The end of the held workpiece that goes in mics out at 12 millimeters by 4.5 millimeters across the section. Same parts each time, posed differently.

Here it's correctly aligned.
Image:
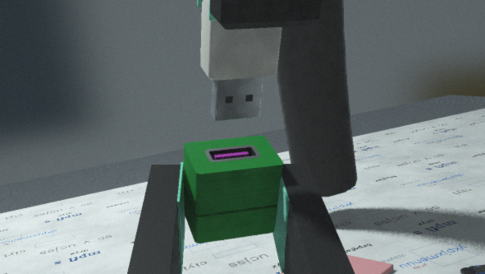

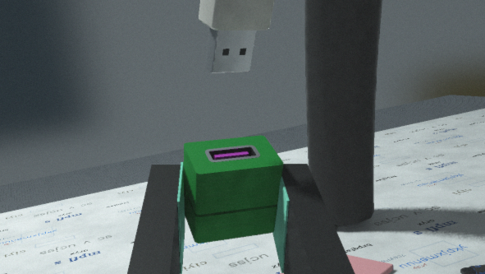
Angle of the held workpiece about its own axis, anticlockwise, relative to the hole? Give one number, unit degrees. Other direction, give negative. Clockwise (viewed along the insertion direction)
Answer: 12

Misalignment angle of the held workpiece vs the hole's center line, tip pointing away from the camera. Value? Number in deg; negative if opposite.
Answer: -3

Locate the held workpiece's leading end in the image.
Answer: [227, 69]

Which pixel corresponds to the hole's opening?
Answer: [232, 153]

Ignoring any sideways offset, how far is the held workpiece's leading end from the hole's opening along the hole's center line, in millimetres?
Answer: 17.7 mm

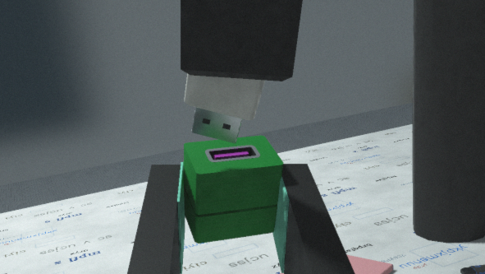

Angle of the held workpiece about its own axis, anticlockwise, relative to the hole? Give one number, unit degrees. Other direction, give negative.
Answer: -26

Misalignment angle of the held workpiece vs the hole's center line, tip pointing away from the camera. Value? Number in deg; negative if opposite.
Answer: 20

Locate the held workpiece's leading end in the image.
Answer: [215, 132]

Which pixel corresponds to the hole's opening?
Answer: [232, 153]

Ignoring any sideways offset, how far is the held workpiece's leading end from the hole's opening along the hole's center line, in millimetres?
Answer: 6.9 mm
